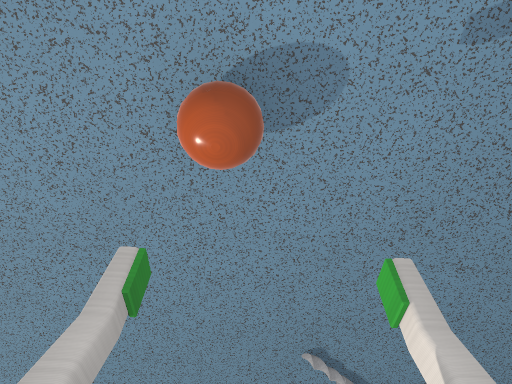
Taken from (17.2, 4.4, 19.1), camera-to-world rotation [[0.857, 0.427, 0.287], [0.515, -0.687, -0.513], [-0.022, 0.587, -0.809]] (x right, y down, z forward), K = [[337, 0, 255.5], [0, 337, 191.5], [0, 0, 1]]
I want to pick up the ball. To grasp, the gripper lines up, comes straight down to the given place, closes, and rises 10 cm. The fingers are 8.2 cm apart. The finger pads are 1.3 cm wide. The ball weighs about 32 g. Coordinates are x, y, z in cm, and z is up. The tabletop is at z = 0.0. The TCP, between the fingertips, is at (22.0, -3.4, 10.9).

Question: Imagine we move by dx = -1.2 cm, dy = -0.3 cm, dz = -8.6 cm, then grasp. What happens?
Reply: It's held firmly, and lifts cleanly.

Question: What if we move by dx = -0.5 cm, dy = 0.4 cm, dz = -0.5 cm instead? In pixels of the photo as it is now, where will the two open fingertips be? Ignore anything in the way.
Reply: (141, 239) and (372, 249)

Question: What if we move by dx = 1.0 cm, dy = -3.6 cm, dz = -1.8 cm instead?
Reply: (153, 284) and (330, 292)
